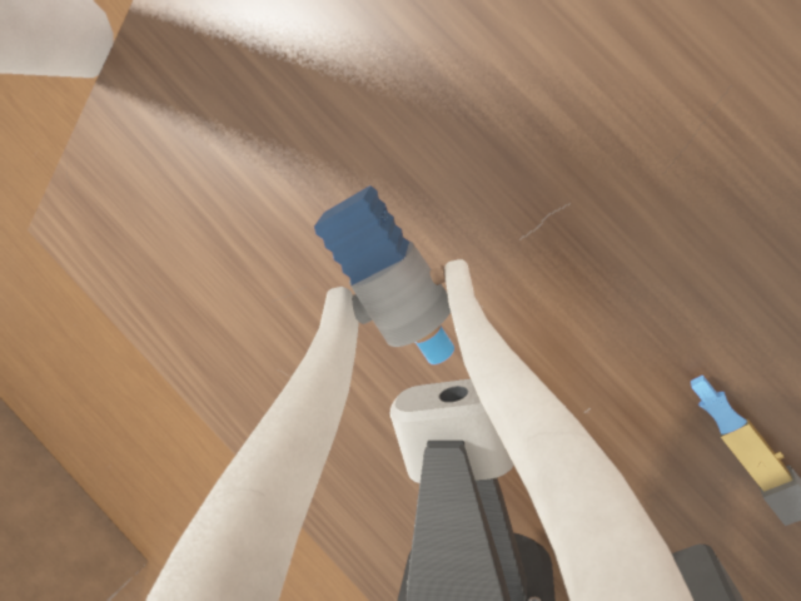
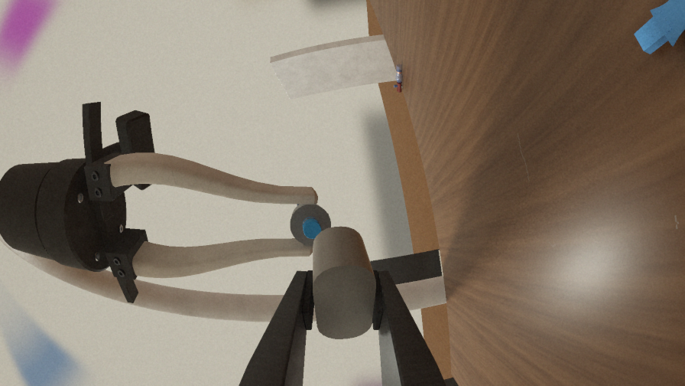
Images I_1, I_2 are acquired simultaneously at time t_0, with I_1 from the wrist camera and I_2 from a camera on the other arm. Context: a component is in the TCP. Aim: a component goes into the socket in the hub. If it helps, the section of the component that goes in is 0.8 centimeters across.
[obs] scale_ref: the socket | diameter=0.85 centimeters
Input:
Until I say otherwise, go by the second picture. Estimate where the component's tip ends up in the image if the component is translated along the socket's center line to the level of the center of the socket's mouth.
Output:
(312, 253)

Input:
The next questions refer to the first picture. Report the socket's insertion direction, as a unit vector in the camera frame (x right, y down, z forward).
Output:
[0.25, 0.91, 0.34]

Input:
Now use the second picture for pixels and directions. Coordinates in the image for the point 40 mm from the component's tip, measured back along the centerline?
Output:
(307, 215)

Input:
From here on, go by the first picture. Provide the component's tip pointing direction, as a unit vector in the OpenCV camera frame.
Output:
[0.52, 0.78, 0.35]

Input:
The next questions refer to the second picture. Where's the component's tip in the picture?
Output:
(312, 230)

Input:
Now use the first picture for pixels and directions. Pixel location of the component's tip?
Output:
(441, 354)

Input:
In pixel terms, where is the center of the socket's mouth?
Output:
(453, 394)

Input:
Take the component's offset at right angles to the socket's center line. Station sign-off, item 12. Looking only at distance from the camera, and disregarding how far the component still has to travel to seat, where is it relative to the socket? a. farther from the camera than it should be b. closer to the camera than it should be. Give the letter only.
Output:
b

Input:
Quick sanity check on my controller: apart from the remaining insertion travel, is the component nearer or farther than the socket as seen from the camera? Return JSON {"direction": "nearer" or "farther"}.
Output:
{"direction": "nearer"}

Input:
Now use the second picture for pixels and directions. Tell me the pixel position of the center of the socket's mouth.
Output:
(337, 256)

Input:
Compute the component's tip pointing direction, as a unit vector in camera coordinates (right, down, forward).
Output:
[0.20, 0.07, -0.98]

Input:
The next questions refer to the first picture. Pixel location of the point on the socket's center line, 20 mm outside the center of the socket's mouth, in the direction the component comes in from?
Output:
(438, 333)

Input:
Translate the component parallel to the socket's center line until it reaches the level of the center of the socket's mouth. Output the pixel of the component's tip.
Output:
(456, 411)

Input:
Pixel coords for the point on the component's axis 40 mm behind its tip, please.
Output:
(359, 230)

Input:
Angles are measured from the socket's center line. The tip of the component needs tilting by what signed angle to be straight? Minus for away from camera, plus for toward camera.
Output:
+3°

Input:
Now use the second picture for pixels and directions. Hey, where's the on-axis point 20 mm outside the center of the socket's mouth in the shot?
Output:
(333, 230)

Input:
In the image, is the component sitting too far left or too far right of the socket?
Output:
Left

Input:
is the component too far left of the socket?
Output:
yes
